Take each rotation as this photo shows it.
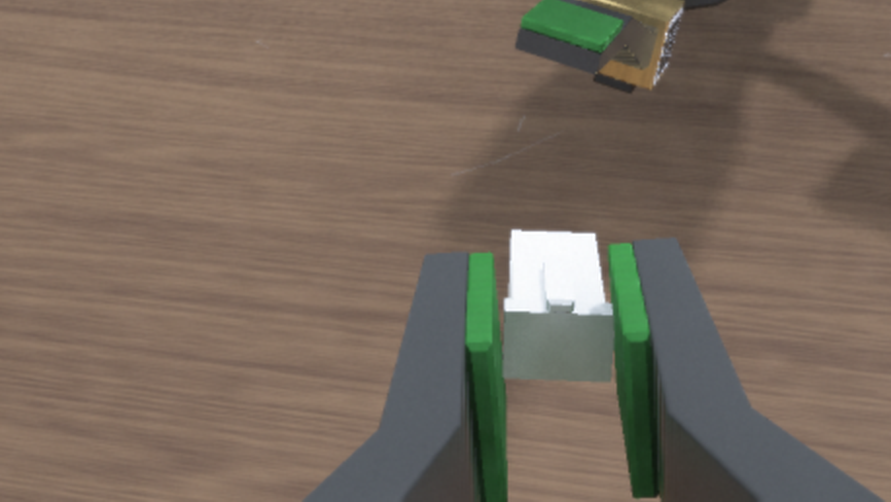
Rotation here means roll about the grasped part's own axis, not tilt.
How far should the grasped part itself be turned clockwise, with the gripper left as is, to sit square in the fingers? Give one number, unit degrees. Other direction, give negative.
-7
